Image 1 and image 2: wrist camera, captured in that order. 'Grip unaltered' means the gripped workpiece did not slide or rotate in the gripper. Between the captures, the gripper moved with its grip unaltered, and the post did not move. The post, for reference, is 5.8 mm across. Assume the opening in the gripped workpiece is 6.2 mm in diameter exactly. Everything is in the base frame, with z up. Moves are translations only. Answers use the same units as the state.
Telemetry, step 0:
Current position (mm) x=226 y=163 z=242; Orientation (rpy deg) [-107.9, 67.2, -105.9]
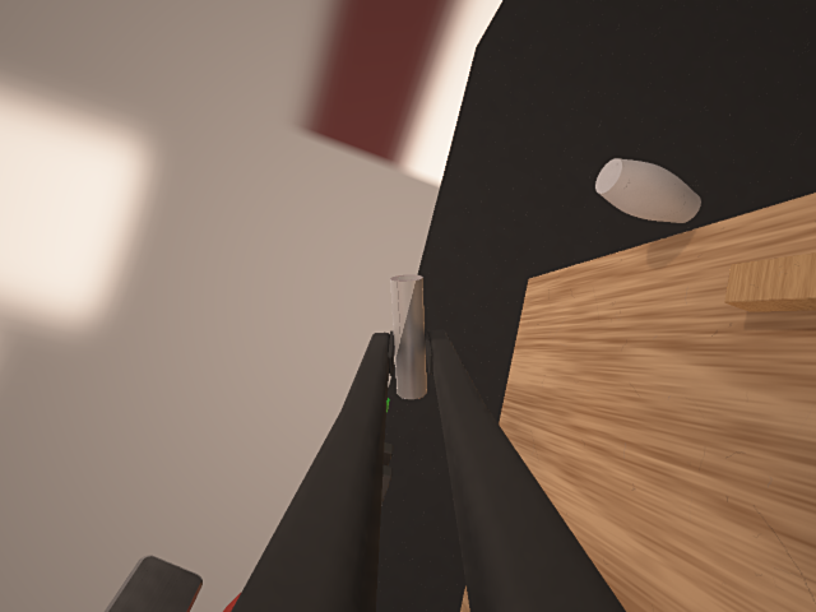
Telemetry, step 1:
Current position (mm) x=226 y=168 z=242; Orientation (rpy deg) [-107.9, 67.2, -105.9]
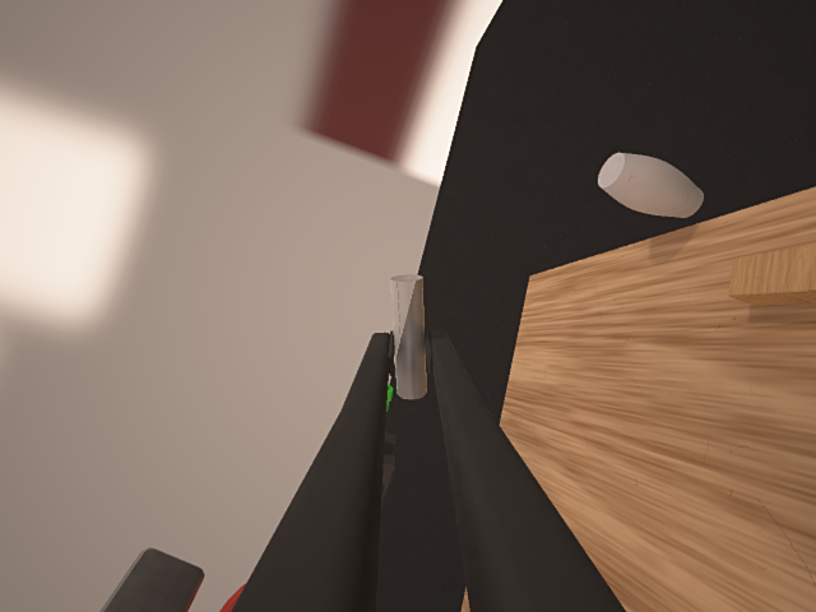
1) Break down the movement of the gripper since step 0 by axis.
x=0 y=5 z=0
